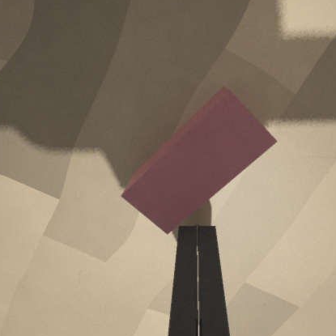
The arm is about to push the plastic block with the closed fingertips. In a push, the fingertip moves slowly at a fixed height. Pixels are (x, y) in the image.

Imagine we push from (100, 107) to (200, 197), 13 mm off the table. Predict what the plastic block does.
It slides, and turns counterclockwise by about 45° (seen from above).
